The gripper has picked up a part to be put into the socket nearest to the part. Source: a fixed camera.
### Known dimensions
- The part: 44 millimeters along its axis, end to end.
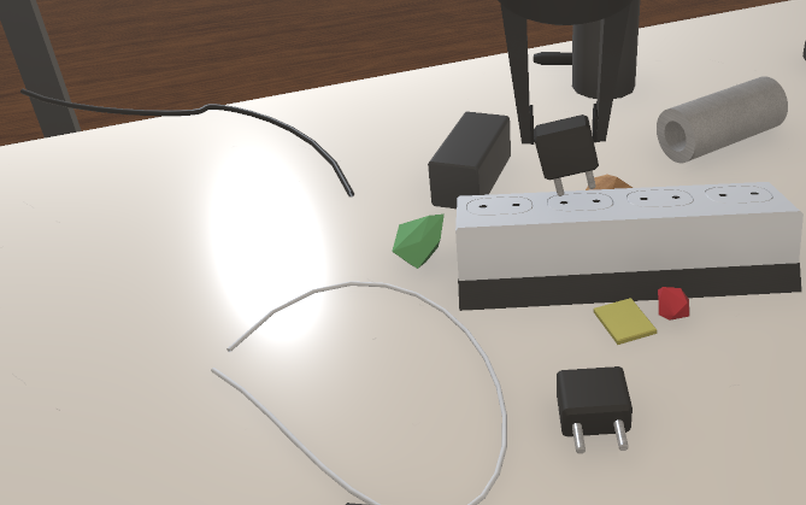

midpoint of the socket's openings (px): (580, 201)
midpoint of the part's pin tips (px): (576, 191)
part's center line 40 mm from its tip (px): (562, 131)
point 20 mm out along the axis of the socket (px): (579, 168)
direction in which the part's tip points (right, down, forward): [0.23, 0.81, 0.54]
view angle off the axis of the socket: 71 degrees
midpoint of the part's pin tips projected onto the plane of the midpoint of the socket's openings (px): (576, 196)
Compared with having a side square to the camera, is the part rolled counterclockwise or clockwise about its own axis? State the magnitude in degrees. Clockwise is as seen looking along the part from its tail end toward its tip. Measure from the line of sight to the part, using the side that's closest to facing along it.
clockwise, 3 degrees
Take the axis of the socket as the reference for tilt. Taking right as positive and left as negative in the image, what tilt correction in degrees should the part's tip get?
-11°
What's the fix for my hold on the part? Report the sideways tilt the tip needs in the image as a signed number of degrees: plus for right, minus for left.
-11°
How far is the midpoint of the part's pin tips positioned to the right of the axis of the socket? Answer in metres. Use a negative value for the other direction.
-0.0019
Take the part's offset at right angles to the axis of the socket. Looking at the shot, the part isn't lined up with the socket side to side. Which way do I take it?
Right
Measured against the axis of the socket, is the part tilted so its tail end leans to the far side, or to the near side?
near side
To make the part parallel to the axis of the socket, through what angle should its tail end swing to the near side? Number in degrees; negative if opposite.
-13
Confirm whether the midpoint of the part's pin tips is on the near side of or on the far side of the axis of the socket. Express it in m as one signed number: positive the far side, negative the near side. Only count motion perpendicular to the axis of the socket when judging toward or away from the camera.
0.0092
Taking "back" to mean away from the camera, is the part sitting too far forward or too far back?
too far back
